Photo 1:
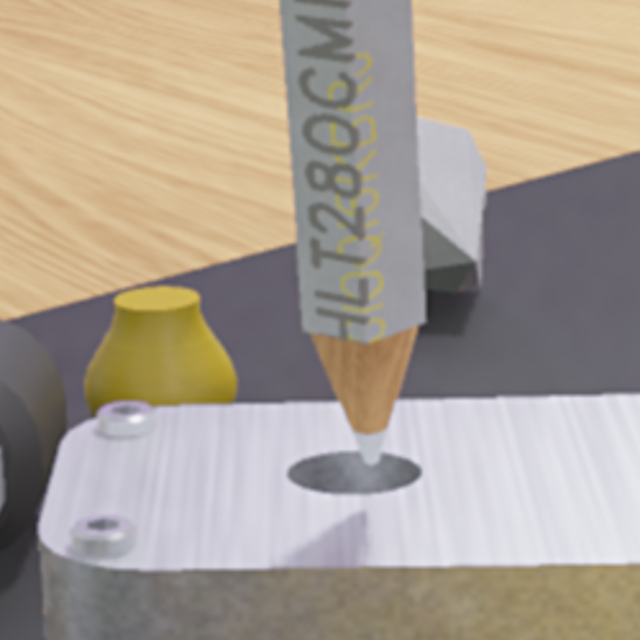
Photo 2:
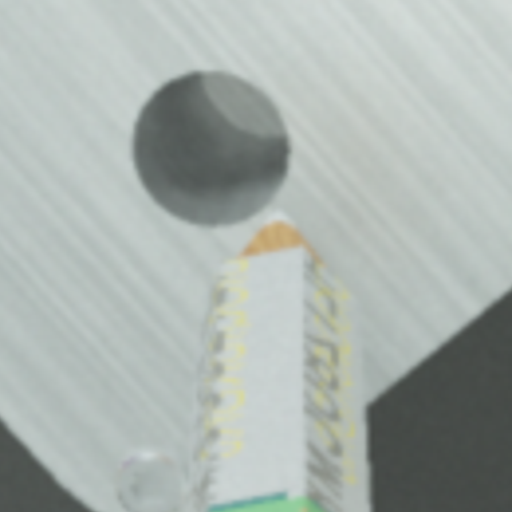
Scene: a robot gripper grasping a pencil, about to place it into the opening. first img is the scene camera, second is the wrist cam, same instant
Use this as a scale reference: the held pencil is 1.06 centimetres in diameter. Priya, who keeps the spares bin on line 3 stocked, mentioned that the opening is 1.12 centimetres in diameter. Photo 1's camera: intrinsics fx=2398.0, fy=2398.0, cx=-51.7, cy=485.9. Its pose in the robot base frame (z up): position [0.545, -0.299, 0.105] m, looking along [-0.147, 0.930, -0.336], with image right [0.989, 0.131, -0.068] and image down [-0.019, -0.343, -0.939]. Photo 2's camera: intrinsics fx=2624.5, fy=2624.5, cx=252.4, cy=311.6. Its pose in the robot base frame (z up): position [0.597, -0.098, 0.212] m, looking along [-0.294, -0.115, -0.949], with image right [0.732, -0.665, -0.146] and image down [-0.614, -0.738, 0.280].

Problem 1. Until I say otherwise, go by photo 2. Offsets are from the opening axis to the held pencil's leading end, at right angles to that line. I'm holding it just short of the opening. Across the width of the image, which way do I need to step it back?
To the left.

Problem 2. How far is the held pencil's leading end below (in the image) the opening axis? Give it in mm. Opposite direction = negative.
+3.9

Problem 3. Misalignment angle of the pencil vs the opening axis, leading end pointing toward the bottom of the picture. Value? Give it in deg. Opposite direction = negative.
-12.3

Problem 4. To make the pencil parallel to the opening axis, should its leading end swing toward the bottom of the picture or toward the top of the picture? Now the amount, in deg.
12.3 degrees down
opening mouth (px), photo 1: (354, 472)
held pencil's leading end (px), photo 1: (371, 460)
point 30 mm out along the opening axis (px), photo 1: (349, 114)
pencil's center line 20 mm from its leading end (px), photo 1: (358, 240)
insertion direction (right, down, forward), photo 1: [0.07, 0.94, 0.34]
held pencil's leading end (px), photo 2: (278, 218)
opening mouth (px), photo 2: (210, 149)
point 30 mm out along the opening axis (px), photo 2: (128, 262)
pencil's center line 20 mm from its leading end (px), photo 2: (277, 363)
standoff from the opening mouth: 3.3 mm
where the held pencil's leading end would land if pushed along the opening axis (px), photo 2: (285, 206)
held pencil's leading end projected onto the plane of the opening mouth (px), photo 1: (371, 498)

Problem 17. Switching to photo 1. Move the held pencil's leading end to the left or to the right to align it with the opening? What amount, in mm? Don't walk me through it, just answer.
1.4 mm left

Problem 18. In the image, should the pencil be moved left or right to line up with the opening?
Left
